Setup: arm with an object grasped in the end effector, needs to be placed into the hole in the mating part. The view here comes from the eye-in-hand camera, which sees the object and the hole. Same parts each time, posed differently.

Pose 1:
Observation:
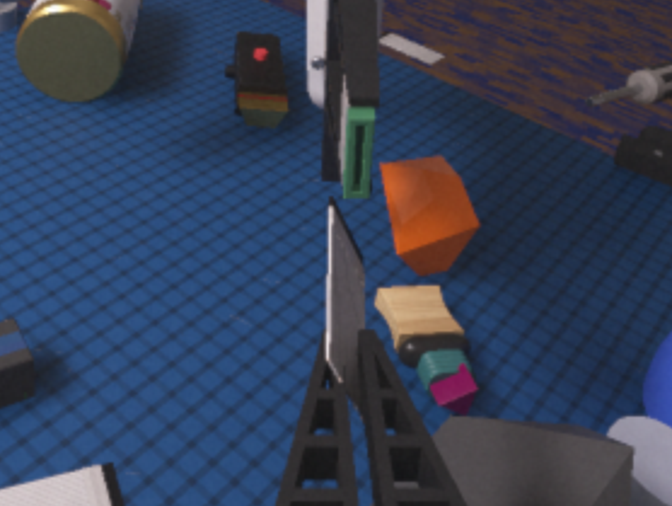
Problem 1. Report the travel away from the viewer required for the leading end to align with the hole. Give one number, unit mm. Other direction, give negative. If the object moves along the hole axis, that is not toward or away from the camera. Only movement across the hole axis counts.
0.8

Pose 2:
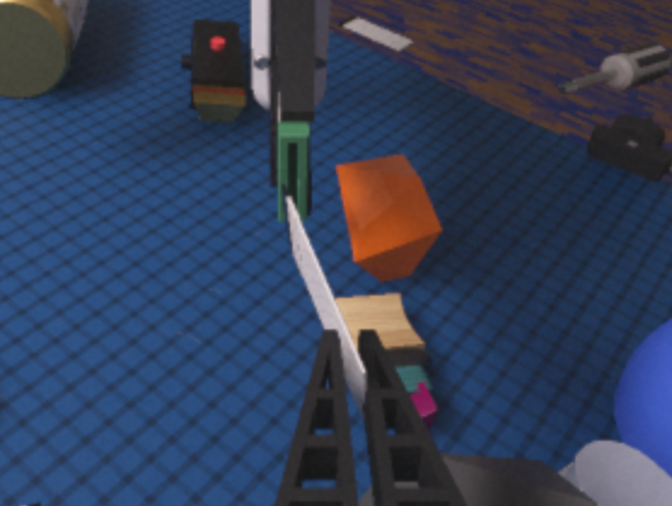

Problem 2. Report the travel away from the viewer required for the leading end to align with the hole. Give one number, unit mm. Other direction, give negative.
-2.9

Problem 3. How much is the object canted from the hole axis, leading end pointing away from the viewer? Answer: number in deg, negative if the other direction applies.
-8
